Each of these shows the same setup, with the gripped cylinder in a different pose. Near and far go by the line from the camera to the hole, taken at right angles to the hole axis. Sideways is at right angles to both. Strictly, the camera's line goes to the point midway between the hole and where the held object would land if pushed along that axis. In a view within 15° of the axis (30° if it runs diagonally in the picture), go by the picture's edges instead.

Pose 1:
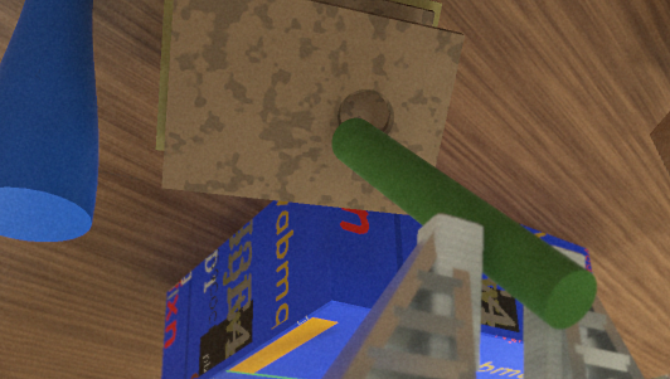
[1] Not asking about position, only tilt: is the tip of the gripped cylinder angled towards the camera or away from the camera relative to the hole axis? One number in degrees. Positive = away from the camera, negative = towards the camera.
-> -9
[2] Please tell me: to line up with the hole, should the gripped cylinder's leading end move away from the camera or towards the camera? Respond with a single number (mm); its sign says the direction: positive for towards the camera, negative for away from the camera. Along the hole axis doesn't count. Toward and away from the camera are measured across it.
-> 2.5
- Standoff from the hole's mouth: 1.7 mm

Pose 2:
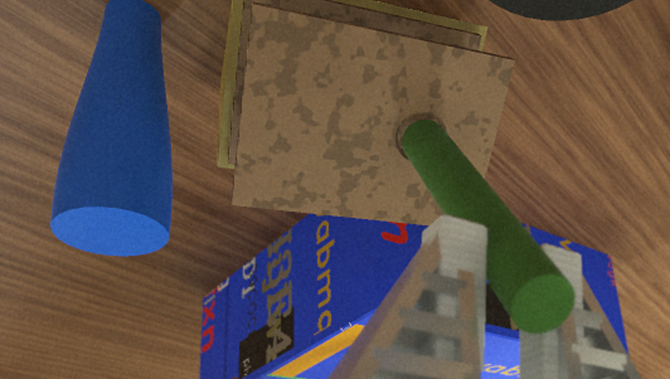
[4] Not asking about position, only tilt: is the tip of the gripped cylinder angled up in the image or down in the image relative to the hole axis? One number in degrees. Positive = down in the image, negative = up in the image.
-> 0
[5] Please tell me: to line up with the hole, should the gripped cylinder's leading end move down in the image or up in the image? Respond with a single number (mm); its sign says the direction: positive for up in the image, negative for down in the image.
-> 0.2
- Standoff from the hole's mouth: 2.0 mm

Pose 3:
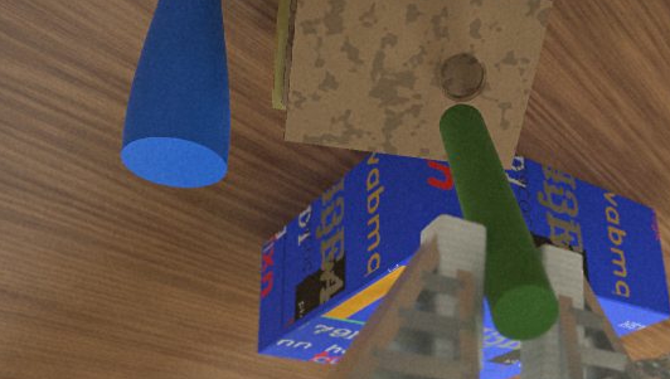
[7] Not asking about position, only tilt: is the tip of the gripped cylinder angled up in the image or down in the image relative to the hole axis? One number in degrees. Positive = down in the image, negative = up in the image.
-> -2
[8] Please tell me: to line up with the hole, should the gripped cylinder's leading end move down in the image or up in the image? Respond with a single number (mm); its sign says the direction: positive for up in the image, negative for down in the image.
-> 6.2
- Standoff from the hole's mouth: 12.2 mm

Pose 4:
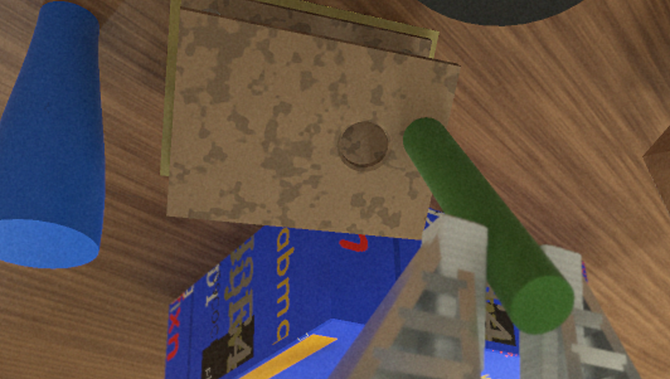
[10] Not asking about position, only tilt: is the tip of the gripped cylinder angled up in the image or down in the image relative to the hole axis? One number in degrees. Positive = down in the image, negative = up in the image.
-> -1
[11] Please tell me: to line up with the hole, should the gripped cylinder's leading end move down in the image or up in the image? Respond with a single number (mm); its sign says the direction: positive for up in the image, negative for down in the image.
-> -0.1
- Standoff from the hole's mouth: 1.0 mm

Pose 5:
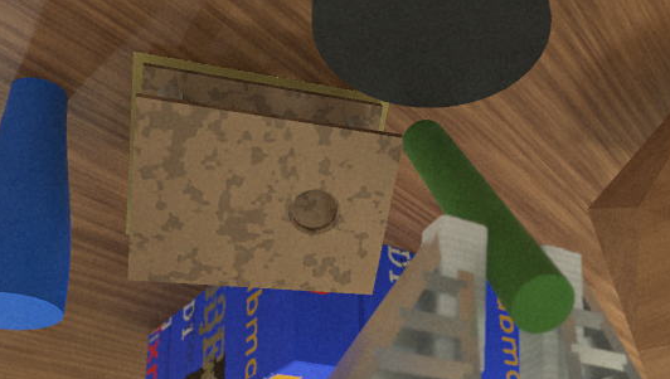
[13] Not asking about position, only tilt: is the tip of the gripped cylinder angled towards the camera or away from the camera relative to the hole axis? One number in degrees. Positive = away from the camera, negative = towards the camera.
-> 0
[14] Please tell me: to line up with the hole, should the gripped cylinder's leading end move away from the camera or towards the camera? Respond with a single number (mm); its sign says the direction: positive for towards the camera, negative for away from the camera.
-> -7.7
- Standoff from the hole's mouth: 8.2 mm
